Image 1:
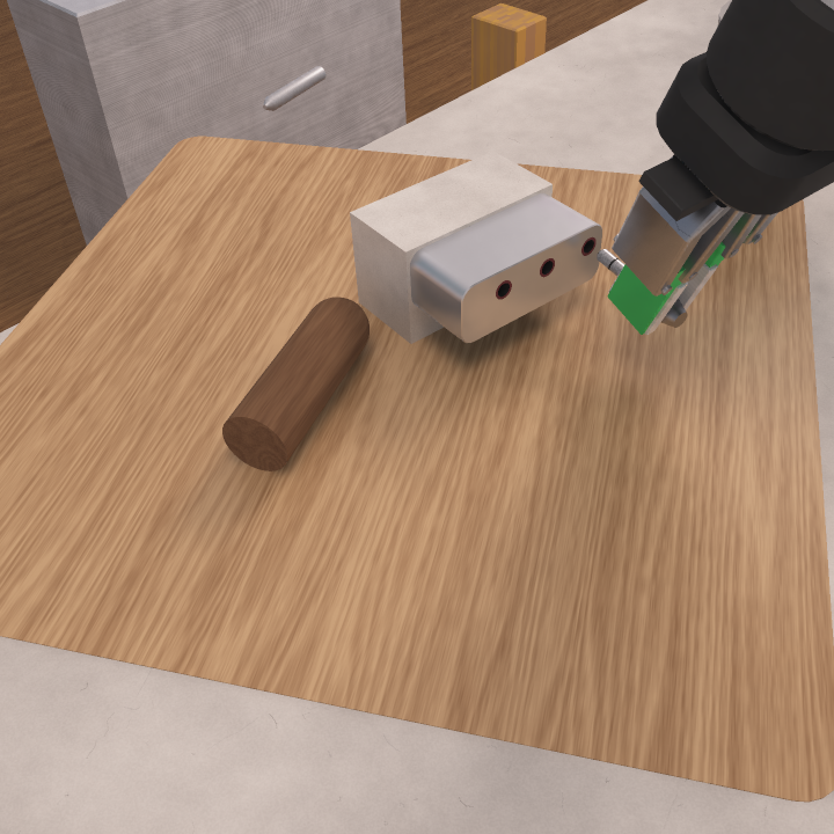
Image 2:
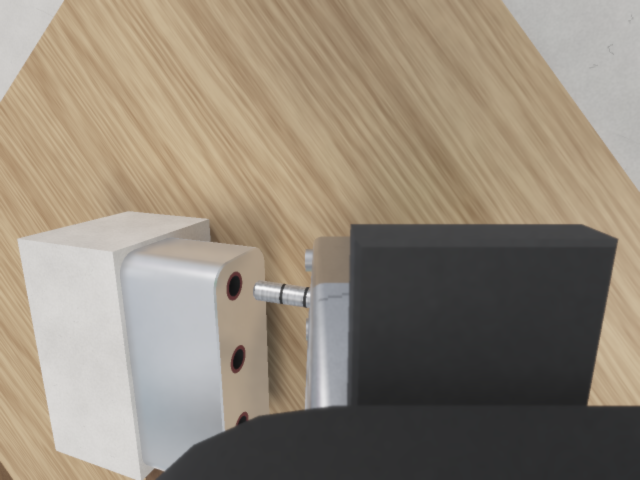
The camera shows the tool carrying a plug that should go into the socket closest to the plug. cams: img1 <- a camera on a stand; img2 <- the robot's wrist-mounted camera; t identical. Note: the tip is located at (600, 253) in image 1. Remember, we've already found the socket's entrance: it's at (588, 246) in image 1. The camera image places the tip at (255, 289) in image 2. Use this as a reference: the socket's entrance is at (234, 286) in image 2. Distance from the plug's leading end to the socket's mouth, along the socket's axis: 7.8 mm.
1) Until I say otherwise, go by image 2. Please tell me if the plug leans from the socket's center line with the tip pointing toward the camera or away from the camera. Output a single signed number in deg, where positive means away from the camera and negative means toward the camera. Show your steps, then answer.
If it were straight, the plug would be seen about 62° from end-on
It's seen about 70° from end-on
Its tail end leans 70 - 62 = 8° away from the camera, so its tip points toward the camera
Answer: -8
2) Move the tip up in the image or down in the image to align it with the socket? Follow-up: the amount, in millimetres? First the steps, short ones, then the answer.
Tip at (255, 289), socket at (234, 286)
Gap along the axis ≈ 7.8 mm
Pushed straight in, it lands at (234, 286)
Its miss has a component of 0.4 px down in the image
Scale that way ≈ 3.12 px/mm
Offset = 0.4 / 3.12 = 0.1 mm
Answer: up, 0.1 mm
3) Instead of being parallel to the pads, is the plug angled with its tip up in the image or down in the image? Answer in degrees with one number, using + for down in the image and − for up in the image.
-3
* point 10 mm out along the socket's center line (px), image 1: (604, 255)
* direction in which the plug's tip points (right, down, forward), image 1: [-0.57, -0.64, 0.51]
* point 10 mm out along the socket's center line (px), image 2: (261, 290)
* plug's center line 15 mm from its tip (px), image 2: (300, 296)
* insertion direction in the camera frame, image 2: [-0.93, -0.10, 0.36]
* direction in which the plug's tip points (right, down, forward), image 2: [-0.97, -0.12, 0.22]
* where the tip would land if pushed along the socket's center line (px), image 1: (588, 246)
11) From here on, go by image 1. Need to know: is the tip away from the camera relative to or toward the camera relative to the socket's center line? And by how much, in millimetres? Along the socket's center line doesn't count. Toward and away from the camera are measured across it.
toward, 0.1 mm
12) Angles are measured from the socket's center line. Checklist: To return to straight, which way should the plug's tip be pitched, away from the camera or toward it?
The tip should be pitched 3° away from the camera.
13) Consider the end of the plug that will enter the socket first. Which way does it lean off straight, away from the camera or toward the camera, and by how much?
Toward the camera, 3°
